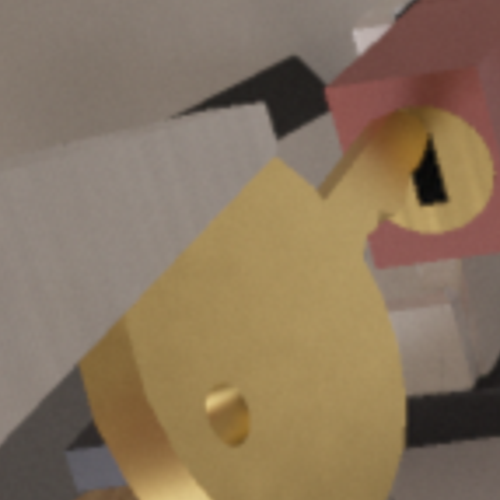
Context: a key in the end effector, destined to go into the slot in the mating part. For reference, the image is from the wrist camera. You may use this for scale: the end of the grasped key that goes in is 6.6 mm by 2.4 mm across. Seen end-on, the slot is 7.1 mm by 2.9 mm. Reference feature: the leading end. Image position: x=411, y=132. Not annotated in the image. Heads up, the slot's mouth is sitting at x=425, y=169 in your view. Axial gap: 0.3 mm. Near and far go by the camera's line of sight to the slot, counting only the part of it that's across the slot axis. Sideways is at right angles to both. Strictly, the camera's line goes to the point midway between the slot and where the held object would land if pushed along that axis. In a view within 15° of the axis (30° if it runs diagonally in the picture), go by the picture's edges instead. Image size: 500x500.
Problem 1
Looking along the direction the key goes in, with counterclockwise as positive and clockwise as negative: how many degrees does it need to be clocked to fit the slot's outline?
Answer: -15.7°
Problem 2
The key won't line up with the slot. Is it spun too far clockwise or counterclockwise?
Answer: It's spun 15.7° too far counterclockwise.
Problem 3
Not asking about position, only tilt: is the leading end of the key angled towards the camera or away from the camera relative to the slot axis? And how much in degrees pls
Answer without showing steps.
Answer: 3.5° away
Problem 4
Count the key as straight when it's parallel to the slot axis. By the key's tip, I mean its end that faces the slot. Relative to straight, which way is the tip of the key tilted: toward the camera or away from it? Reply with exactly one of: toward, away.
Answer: away
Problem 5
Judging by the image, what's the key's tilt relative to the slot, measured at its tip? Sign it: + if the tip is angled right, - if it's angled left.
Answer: -3.0°
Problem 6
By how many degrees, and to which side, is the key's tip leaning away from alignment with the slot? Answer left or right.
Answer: 3.0 degrees, left
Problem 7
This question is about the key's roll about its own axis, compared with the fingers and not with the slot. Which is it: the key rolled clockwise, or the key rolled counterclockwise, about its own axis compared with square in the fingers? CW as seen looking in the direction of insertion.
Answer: Counterclockwise
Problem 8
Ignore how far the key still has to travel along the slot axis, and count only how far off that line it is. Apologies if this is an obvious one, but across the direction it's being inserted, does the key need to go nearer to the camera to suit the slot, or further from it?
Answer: further
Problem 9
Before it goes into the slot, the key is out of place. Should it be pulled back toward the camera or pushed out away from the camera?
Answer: Pushed out
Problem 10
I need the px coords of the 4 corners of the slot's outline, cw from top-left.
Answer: x=400, y=136, x=431, y=132, x=450, y=202, x=419, y=207
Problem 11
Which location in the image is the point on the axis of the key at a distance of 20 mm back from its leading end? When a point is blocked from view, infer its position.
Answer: x=334, y=241
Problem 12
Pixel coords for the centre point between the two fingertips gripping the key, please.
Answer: x=301, y=310
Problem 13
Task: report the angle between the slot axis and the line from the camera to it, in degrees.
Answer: 33.2
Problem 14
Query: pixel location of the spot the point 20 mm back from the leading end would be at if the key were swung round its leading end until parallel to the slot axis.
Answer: x=313, y=245
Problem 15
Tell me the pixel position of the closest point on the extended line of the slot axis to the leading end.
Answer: x=424, y=171
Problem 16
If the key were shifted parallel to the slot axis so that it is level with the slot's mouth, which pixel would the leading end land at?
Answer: x=412, y=130
